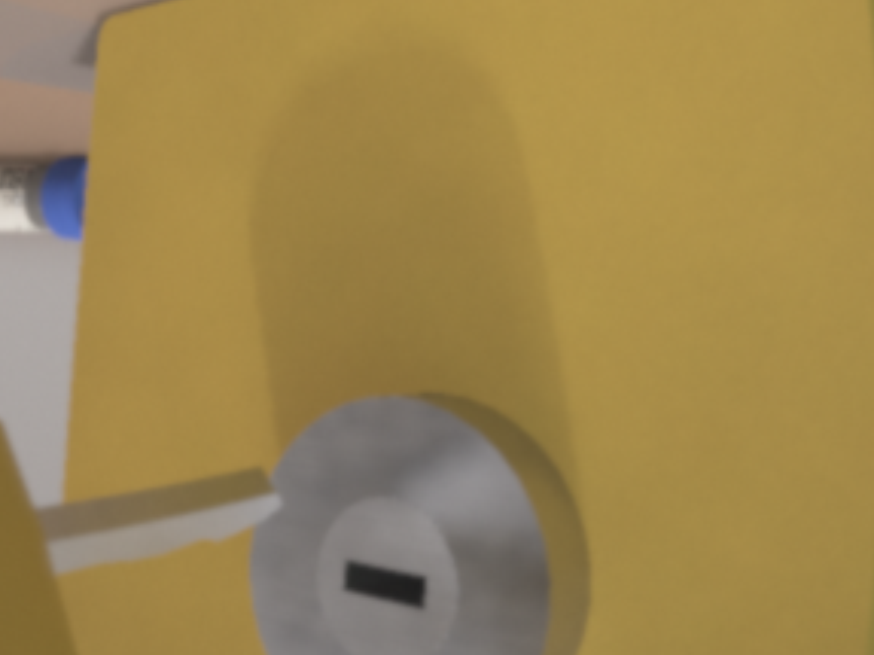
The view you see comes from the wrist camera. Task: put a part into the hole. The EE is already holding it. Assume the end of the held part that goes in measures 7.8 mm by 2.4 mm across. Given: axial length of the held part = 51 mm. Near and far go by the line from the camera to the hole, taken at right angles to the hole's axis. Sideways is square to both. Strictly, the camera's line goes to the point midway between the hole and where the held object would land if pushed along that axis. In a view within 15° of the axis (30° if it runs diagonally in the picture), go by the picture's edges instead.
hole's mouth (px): [384, 584]
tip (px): [266, 499]
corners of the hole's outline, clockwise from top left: [345, 559], [427, 576], [424, 609], [343, 590]
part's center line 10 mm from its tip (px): [164, 522]
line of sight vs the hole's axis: 41.8°
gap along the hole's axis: 8 mm
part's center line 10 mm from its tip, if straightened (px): [158, 508]
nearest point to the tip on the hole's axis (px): [313, 599]
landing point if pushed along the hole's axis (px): [337, 490]

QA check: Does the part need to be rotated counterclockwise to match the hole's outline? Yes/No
No

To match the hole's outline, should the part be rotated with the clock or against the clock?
with

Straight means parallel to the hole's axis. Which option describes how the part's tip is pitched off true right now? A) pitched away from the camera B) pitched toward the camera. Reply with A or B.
A

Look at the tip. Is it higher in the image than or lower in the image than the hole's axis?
higher

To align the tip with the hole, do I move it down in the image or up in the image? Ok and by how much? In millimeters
8 mm down

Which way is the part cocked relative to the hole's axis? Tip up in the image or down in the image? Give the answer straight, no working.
up

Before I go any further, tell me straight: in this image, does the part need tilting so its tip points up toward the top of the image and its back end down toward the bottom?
No

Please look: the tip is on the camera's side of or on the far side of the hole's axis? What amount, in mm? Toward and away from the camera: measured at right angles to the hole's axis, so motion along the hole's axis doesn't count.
3 mm to the far side

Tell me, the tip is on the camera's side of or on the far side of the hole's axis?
far side
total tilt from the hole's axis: 6.4°
